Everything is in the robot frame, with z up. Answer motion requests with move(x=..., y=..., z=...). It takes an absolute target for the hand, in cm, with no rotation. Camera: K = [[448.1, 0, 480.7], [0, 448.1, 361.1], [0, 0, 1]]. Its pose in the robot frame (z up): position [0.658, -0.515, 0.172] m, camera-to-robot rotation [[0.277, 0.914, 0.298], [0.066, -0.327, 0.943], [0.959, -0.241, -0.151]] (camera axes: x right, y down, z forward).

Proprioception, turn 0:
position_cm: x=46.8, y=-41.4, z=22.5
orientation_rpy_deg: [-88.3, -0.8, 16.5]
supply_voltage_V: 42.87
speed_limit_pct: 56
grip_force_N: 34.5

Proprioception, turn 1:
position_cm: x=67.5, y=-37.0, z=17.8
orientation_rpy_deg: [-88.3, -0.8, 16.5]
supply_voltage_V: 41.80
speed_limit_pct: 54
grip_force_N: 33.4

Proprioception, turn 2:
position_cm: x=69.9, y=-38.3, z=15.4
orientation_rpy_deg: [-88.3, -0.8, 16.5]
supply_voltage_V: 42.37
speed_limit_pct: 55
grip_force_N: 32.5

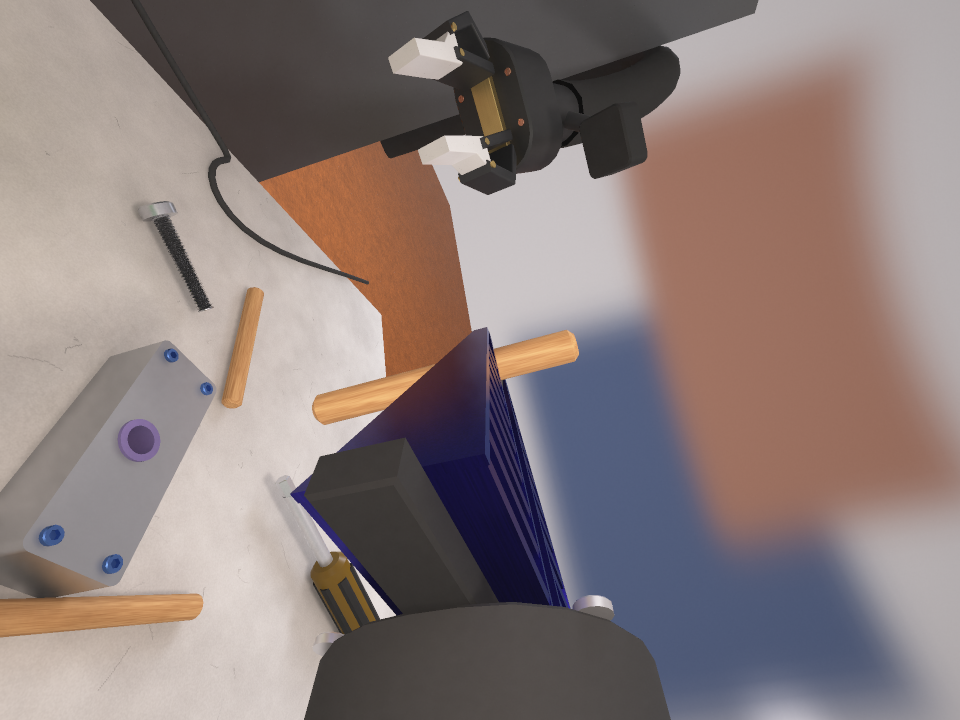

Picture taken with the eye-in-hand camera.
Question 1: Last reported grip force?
32.5 N
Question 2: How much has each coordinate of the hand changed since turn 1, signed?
x=2.4, y=-1.3, z=-2.4
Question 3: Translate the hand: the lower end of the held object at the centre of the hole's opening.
move(x=69.6, y=-37.5, z=8.3)
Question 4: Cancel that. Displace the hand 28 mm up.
move(x=69.9, y=-38.3, z=18.2)
